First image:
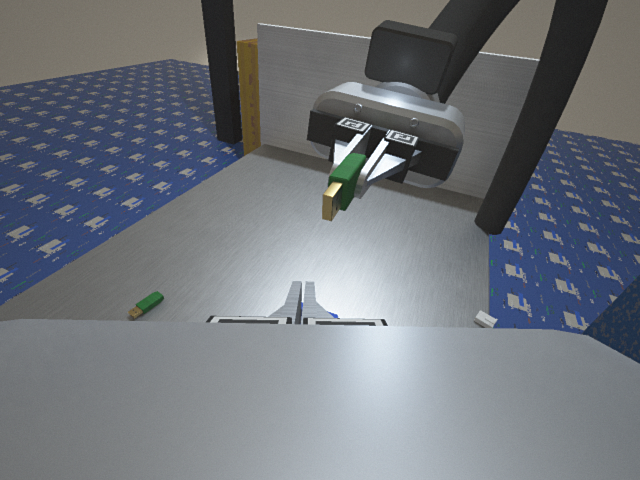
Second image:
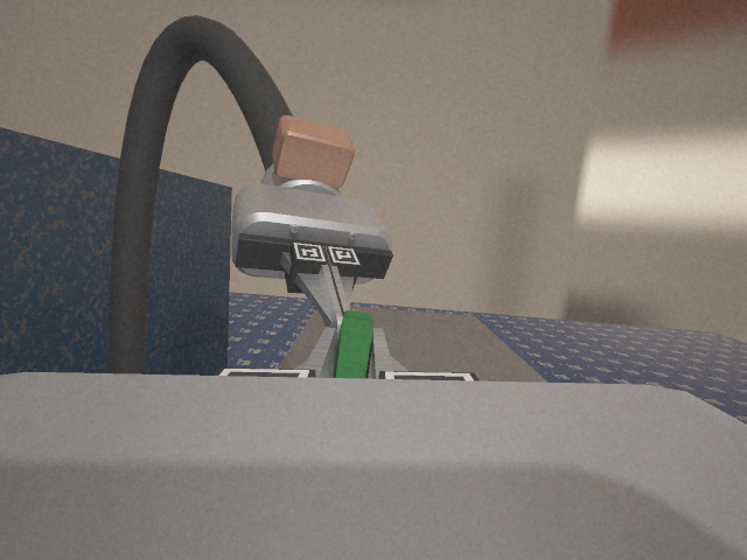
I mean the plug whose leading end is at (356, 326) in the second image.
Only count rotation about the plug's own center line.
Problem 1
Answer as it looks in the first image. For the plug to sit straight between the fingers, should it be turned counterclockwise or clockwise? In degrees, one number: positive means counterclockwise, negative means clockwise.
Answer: -7

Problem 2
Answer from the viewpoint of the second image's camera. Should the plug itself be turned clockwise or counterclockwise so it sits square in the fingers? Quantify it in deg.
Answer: counterclockwise, 7 degrees
